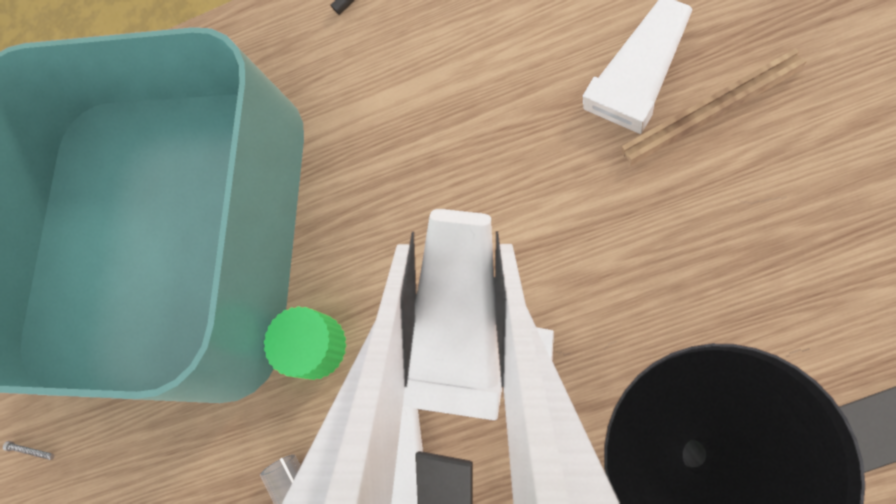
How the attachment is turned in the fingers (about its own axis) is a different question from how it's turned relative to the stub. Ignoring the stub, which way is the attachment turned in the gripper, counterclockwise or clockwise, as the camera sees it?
It's turned clockwise in the gripper.
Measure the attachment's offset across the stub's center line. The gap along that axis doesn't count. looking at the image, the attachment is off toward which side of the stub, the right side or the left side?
the right side
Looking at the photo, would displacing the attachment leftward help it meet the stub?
Yes
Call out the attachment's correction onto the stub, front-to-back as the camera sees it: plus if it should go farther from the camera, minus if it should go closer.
-2 mm
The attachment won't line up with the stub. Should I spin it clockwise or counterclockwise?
Spin it 6.1° clockwise.
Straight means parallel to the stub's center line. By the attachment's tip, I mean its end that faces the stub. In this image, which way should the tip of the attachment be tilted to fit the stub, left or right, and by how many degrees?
Right, 3.0 degrees
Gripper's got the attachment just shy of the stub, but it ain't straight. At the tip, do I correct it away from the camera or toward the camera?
Toward
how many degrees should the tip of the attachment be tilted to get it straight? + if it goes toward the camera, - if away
+4.5°
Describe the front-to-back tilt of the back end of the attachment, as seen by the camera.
Leaning toward the camera
